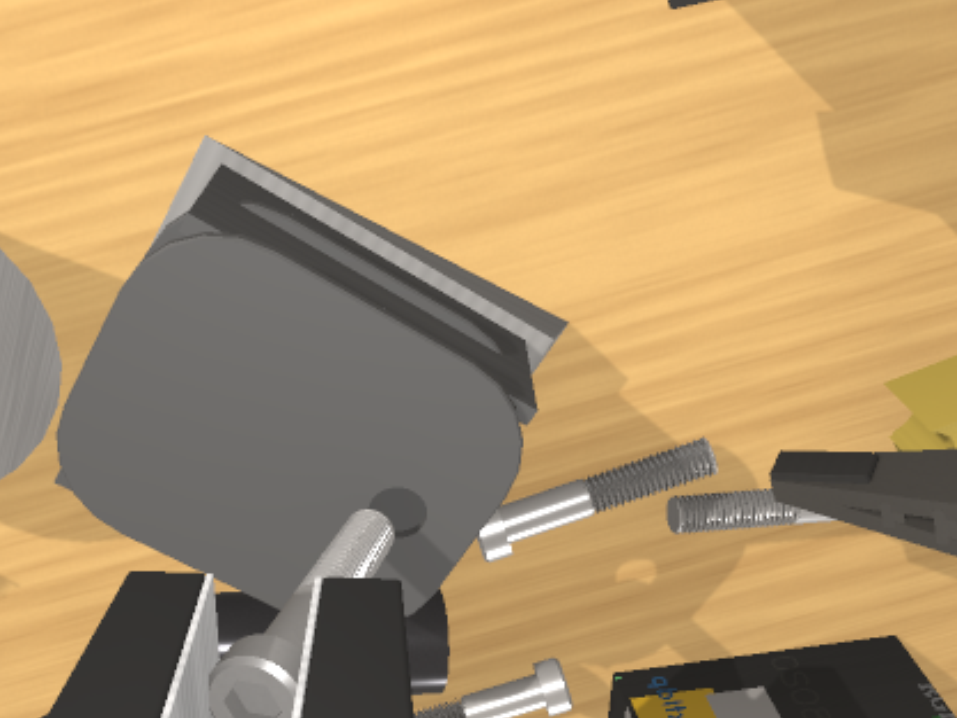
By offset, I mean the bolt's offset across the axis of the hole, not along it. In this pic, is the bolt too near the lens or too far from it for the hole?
Too far
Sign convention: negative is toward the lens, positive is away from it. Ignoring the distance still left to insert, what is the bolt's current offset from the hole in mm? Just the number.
1.6
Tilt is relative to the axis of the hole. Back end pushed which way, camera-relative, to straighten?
Away from the camera.
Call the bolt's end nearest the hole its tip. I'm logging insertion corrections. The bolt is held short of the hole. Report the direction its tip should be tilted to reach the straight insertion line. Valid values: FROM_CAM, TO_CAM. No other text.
TO_CAM
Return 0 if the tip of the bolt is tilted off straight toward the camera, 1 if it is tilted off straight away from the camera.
1
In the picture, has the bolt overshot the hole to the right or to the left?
It has overshot to the left.
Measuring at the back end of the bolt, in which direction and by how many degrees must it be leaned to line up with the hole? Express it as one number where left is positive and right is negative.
-14°
